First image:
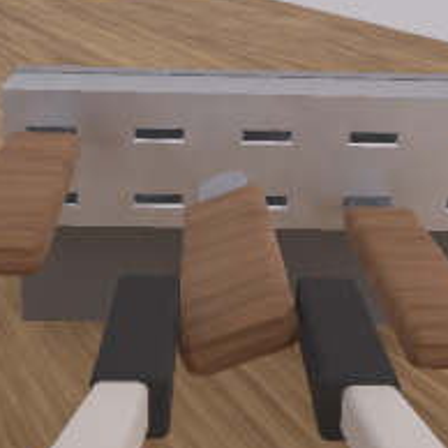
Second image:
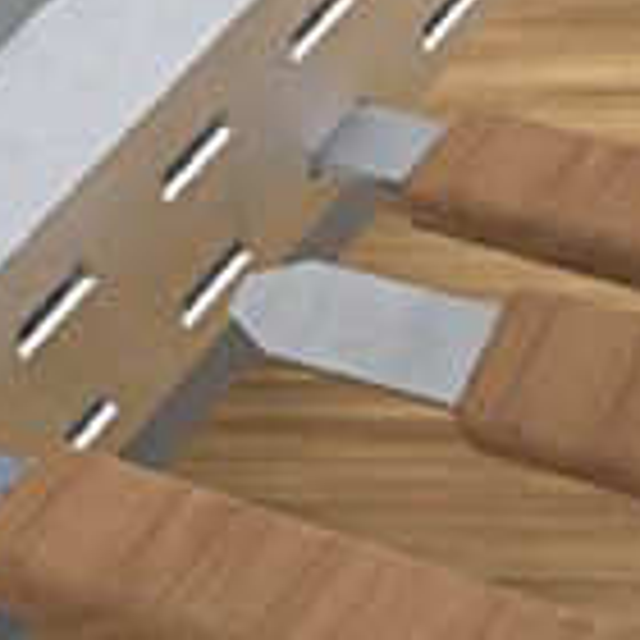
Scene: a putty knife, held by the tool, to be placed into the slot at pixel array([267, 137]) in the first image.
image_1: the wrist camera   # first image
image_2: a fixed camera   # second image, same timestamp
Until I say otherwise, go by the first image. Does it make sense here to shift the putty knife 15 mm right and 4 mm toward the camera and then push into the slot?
No. Tilt the putty knife's rear end 4 deg away from the camera, pivoting on its tip. Turn it 22 deg clockwise, as seen from its rear end. Then make that move, and guide it straight in.
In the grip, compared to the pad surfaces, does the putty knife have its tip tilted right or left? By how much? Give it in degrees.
Left, 1 deg
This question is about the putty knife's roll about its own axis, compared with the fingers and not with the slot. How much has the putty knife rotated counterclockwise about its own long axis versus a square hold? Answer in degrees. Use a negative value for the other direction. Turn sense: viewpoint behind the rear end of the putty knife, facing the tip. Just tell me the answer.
21
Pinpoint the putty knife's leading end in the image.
[221, 175]
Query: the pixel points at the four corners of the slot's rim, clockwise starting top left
[243, 131], [291, 132], [290, 142], [243, 141]
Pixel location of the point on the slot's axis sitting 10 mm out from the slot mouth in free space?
[270, 146]
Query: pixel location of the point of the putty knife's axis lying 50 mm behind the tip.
[227, 226]
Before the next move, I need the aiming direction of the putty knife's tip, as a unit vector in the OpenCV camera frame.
[-0.01, -0.28, 0.96]
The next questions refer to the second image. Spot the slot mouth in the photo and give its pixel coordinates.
[197, 152]
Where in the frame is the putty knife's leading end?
[238, 295]
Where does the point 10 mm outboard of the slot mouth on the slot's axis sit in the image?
[265, 171]
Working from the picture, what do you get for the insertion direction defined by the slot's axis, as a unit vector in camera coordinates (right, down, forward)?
[-0.86, -0.15, 0.49]
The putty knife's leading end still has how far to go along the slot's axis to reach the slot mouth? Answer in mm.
13 mm
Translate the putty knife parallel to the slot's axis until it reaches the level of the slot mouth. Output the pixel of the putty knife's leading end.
[146, 267]
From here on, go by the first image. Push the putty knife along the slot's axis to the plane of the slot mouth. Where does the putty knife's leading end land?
[219, 162]
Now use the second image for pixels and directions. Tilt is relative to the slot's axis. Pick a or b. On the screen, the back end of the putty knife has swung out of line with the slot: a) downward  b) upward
b
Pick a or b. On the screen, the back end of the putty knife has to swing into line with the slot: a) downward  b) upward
a
